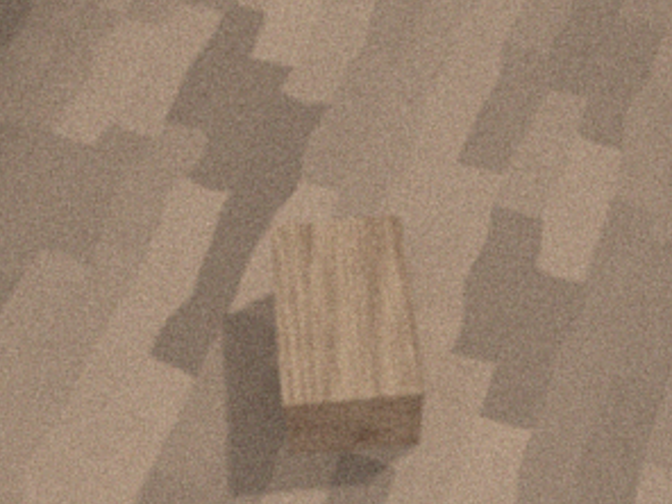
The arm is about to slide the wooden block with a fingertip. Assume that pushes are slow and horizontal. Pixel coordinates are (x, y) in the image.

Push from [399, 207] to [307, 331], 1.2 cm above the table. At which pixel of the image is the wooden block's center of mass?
[345, 335]

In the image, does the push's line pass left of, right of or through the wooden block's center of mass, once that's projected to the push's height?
Left of it

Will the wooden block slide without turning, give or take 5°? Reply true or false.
false
